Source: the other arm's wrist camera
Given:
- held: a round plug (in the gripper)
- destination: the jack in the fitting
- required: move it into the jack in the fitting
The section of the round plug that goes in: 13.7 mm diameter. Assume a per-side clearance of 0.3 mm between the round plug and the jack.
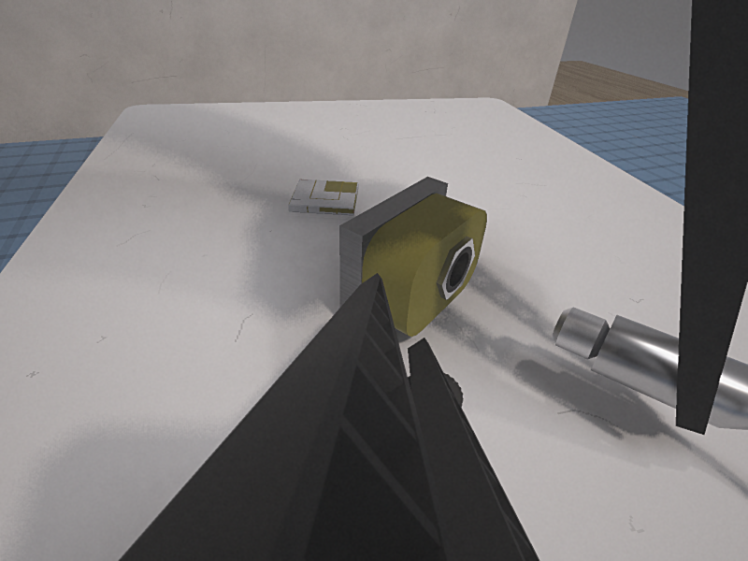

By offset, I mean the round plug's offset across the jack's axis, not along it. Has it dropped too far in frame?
Yes
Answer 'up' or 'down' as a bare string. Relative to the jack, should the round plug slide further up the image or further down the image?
up
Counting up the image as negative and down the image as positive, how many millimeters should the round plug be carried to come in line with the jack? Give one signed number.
-2.9 mm
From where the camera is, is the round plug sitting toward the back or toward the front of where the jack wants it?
front
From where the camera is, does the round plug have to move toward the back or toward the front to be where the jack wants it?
back
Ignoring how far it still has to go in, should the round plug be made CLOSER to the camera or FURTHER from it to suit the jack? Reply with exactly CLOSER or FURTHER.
FURTHER
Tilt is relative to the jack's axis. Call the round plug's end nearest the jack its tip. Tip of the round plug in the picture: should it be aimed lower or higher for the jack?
higher
